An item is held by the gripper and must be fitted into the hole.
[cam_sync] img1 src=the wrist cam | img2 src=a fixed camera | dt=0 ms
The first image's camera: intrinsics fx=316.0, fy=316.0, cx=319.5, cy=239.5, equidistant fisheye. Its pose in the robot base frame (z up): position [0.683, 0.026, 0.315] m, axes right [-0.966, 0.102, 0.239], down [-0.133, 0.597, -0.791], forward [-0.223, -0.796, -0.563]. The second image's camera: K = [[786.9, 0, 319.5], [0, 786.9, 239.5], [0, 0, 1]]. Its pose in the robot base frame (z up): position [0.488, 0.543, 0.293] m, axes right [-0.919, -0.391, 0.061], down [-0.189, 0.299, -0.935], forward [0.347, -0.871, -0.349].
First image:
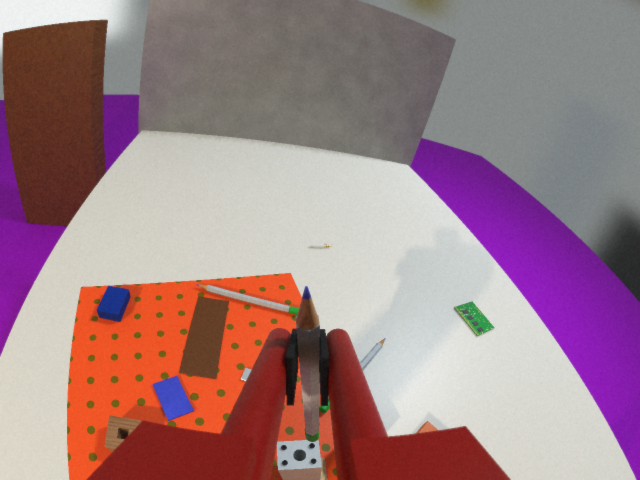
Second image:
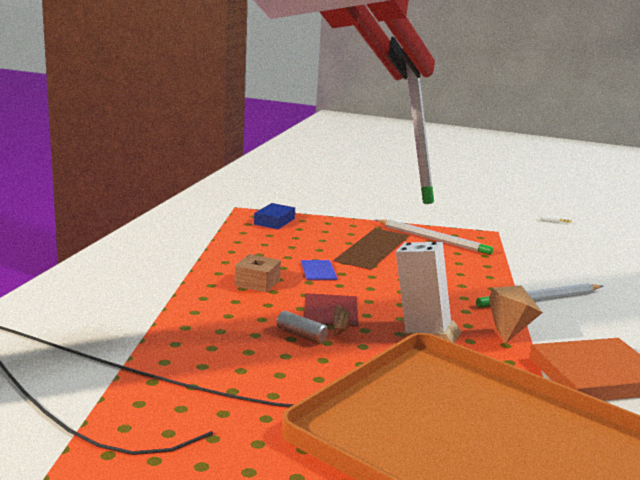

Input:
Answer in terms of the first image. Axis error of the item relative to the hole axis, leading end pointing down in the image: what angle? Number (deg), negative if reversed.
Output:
+1
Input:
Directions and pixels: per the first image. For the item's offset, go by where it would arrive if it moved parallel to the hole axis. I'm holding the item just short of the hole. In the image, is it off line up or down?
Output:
up
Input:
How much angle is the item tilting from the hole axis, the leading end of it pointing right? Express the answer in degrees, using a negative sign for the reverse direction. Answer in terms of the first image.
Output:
+1
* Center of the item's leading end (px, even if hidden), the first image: (312,436)
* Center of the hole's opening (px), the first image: (299,455)
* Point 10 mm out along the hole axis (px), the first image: (299,451)
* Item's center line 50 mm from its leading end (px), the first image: (311,408)
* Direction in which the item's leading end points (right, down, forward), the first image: [-0.01, 0.81, 0.59]
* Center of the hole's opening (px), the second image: (419,246)
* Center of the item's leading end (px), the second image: (428,203)
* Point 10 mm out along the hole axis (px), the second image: (418,235)
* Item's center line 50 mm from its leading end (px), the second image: (421,140)
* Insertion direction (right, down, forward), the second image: [0.14, 0.95, 0.26]
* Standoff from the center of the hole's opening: 35 mm
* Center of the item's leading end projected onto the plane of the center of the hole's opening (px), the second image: (433,245)
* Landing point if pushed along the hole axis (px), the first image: (312,449)
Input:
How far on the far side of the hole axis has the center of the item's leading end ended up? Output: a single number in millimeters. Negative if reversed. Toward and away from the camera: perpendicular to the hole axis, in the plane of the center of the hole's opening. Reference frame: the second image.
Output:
+1
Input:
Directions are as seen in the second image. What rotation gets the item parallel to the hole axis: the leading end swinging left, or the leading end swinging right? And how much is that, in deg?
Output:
Left, 1 deg
